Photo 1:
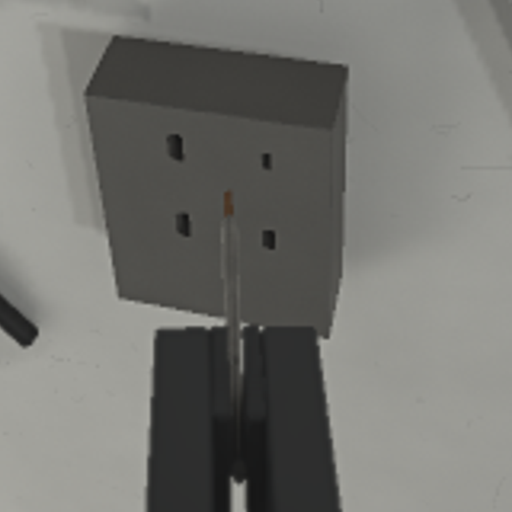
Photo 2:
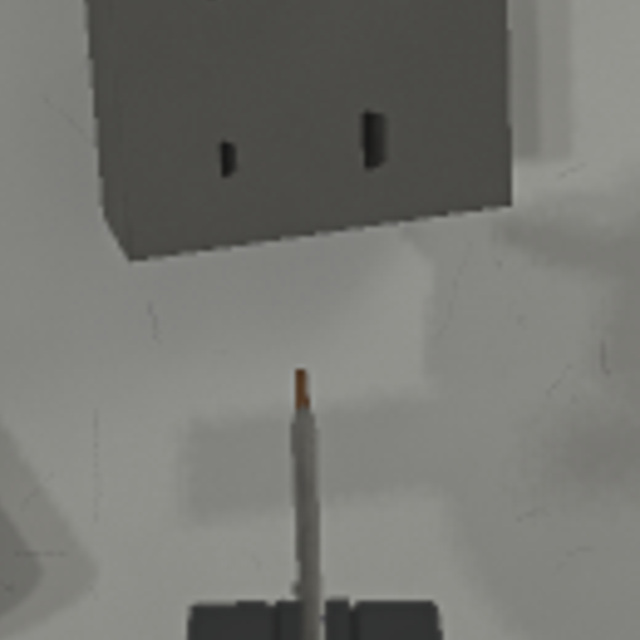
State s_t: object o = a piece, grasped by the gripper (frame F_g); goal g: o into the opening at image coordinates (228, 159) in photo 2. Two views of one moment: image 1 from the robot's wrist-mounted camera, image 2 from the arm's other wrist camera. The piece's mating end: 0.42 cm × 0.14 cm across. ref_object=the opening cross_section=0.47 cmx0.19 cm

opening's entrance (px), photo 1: (266, 161)
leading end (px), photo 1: (228, 199)
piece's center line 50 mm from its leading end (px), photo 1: (237, 431)
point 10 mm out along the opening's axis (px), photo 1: (255, 198)
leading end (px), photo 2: (301, 383)
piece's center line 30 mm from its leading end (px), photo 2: (309, 570)
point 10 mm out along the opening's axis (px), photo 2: (248, 181)
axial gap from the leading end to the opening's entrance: 27.5 mm
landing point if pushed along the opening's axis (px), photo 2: (240, 299)
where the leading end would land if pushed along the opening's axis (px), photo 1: (262, 93)
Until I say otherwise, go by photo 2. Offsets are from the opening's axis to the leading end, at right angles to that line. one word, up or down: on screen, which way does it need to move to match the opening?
up
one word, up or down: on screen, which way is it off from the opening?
down
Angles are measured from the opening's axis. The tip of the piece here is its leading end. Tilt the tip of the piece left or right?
Left
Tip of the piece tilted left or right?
Right
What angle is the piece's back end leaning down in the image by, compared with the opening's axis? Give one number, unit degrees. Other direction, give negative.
12.5
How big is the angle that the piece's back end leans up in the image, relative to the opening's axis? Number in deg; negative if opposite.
-12.5
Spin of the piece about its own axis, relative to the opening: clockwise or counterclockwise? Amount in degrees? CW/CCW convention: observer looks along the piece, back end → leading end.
Can't tell exactly from this view: somewhere between 32.0° clockwise and 4.0° counterclockwise. I'd look again from closer, or from another side.
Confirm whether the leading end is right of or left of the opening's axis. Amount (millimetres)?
right, 1.5 mm
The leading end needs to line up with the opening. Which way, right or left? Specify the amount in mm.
left, 1.5 mm
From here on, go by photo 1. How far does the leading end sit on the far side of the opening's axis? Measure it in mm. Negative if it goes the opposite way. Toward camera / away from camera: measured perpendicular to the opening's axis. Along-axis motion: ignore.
-18.1
